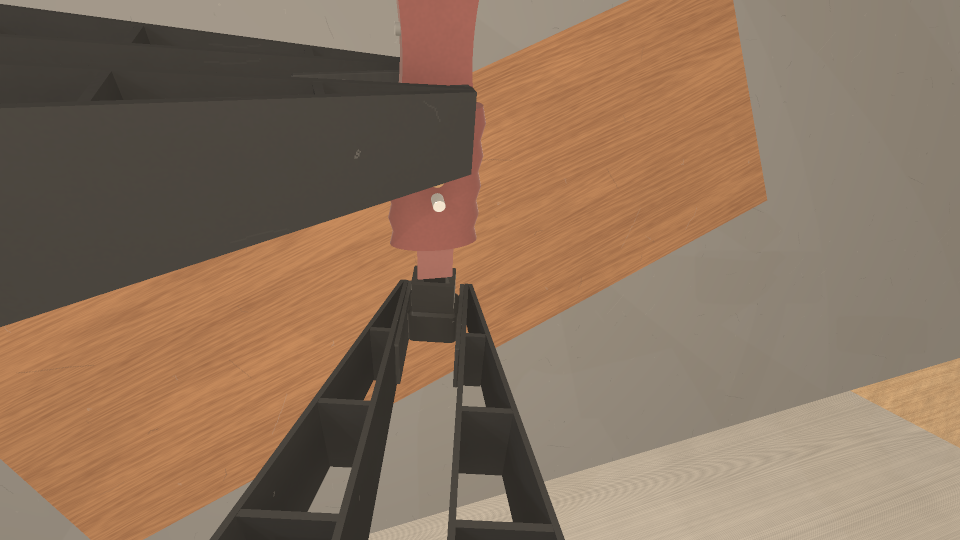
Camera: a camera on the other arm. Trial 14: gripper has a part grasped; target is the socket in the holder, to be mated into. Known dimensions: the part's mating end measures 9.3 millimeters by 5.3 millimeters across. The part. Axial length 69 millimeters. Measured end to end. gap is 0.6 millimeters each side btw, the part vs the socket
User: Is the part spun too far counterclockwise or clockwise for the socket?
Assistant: Counterclockwise

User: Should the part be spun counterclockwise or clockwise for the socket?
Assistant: Clockwise

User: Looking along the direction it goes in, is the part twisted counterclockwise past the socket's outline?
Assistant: Yes.

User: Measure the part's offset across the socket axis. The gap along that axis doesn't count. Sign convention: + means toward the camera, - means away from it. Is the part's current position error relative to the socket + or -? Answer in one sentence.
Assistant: The error is +.
